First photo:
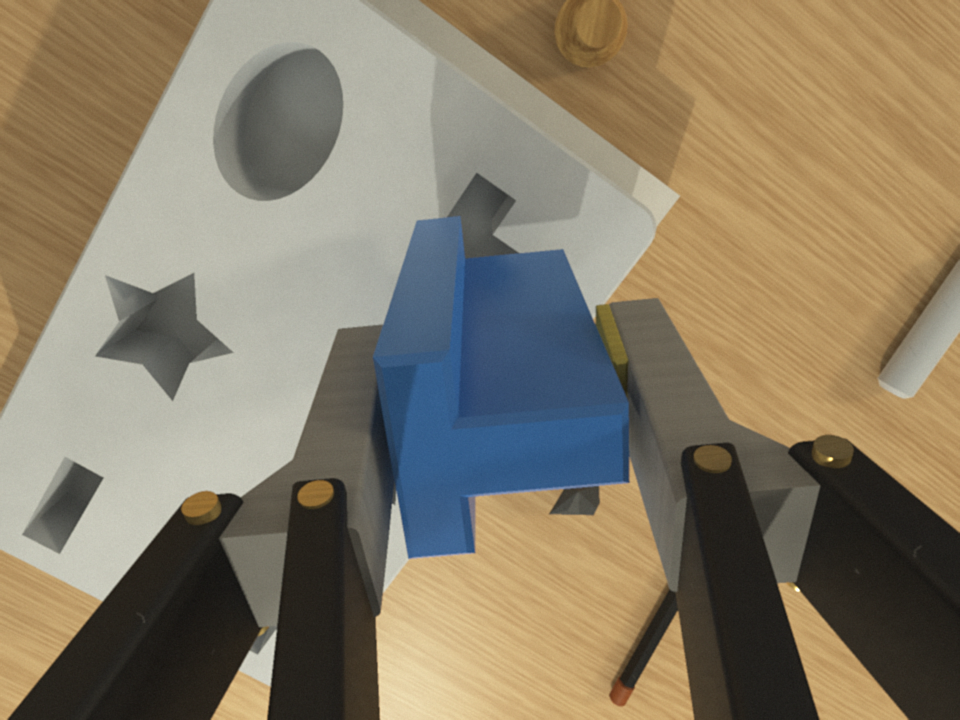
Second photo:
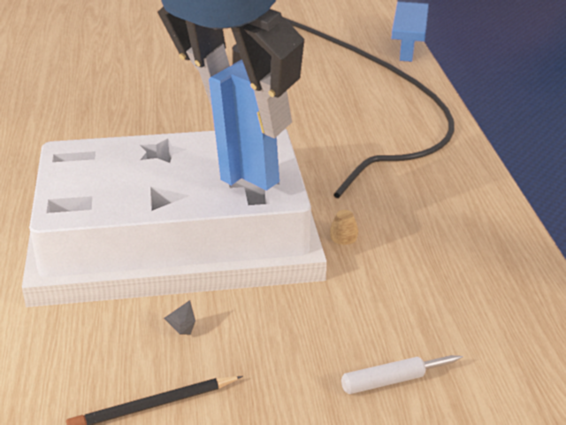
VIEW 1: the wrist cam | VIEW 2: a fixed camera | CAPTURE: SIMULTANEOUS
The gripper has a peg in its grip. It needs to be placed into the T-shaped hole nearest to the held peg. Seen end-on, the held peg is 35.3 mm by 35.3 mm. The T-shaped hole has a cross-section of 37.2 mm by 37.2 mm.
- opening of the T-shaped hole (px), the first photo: [494, 271]
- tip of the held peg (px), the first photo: [494, 280]
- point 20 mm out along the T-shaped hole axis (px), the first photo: [496, 289]
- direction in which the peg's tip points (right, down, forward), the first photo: [-0.01, -0.41, 0.91]
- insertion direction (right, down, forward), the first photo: [0.00, -0.33, 0.94]
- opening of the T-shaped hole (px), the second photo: [255, 190]
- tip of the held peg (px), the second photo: [255, 178]
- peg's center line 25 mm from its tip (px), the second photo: [252, 149]
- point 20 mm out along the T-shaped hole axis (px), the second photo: [255, 167]
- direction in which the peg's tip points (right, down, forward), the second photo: [0.05, 0.79, 0.61]
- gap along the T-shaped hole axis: 10.3 mm
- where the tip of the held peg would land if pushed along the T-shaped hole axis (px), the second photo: [255, 190]
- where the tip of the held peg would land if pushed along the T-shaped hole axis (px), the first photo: [494, 272]
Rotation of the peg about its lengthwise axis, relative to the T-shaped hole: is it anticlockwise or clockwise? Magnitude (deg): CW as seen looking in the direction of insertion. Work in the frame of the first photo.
40.1 deg anticlockwise
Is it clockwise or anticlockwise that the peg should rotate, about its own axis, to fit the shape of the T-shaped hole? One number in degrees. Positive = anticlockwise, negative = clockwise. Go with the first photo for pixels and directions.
-40.1
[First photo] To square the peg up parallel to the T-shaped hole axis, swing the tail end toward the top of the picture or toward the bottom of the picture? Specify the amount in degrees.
4.8 deg up
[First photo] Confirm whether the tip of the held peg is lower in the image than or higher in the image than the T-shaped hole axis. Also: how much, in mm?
0.2 mm lower
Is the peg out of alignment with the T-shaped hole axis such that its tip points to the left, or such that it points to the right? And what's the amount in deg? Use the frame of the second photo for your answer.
3.5 deg right
